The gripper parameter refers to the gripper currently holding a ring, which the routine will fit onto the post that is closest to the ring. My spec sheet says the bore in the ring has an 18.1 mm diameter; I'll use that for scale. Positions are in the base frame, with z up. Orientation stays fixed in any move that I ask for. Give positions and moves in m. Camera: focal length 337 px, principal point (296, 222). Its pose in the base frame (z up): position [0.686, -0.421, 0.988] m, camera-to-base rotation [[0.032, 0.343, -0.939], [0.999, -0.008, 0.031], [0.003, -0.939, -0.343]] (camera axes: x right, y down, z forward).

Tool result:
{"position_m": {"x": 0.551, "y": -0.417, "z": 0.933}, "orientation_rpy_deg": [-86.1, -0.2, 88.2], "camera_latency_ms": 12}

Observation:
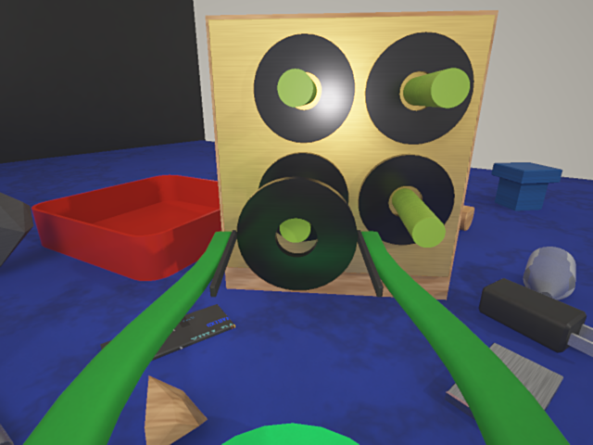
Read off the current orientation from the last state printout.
[-86.1, -0.2, 88.2]
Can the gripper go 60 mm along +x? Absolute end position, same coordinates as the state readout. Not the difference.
{"x": 0.611, "y": -0.417, "z": 0.933}
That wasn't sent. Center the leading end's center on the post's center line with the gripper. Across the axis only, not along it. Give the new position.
{"x": 0.551, "y": -0.418, "z": 0.936}
